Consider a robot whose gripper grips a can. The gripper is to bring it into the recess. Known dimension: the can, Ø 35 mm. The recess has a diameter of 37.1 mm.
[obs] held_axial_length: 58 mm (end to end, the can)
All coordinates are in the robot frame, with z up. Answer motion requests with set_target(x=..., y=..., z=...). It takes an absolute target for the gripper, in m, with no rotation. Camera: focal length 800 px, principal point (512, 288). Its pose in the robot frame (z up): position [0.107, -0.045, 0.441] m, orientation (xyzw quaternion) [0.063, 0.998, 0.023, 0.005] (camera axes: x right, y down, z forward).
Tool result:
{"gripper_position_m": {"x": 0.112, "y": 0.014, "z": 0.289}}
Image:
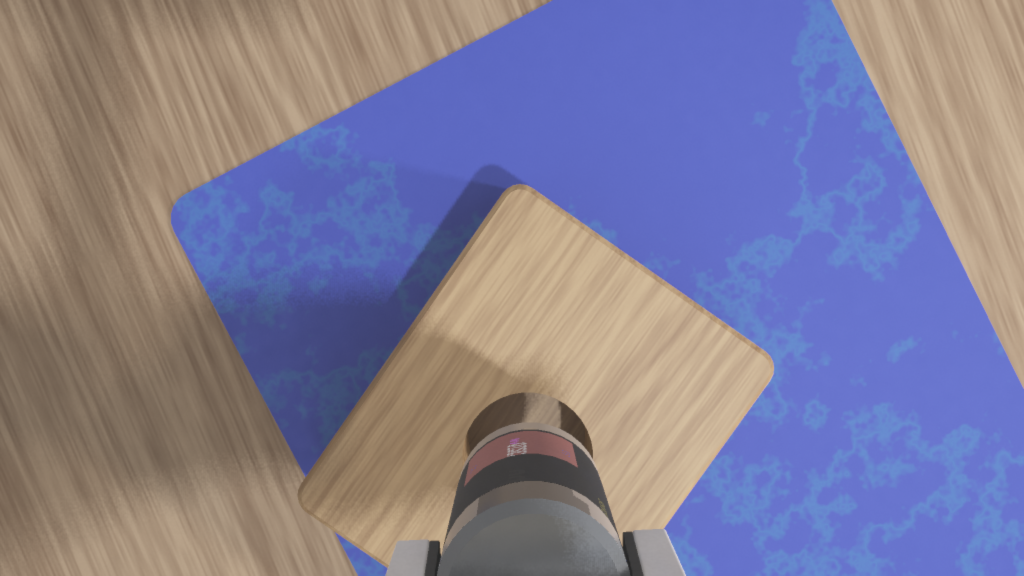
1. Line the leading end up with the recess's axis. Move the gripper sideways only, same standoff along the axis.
set_target(x=0.112, y=0.013, z=0.289)
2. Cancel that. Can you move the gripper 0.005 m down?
set_target(x=0.112, y=0.014, z=0.284)
